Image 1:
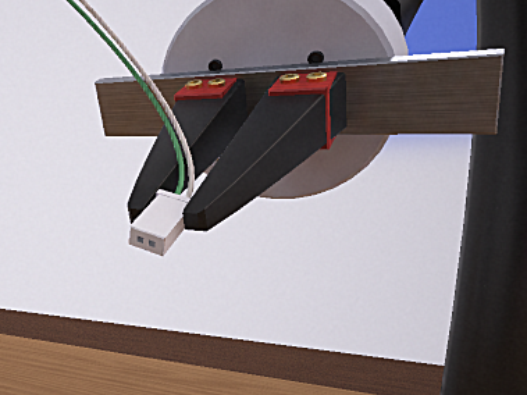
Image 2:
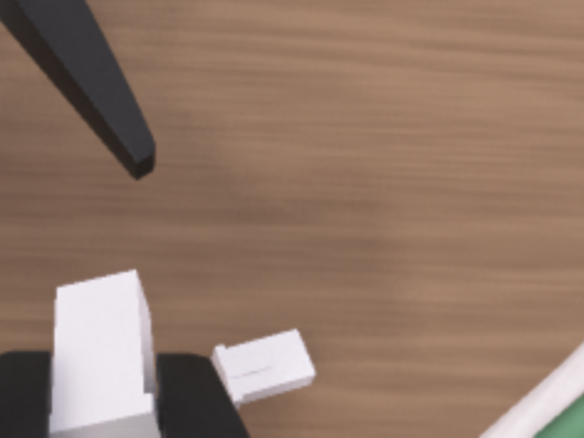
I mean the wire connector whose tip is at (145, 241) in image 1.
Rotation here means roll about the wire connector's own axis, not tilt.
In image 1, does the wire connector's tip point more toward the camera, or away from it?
toward
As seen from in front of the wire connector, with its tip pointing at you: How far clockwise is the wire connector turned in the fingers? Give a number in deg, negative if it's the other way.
15.1
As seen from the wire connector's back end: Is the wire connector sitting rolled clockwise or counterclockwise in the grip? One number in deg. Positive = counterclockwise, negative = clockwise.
15.1
